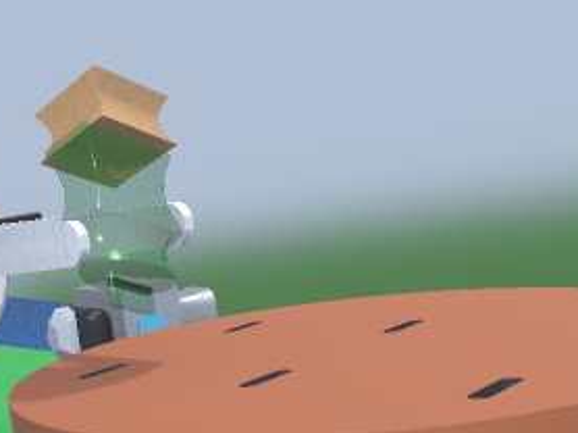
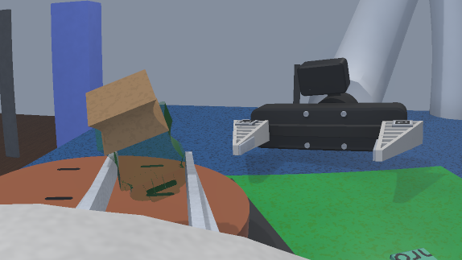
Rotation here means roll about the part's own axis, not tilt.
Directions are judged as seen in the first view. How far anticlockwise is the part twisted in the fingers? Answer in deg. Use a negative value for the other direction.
-13

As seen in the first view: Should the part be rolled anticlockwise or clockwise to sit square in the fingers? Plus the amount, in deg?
Anticlockwise, 13 degrees

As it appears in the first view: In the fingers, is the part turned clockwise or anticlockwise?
Clockwise

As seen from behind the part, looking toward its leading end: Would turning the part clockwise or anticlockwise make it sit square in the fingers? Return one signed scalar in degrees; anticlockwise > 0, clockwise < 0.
-13
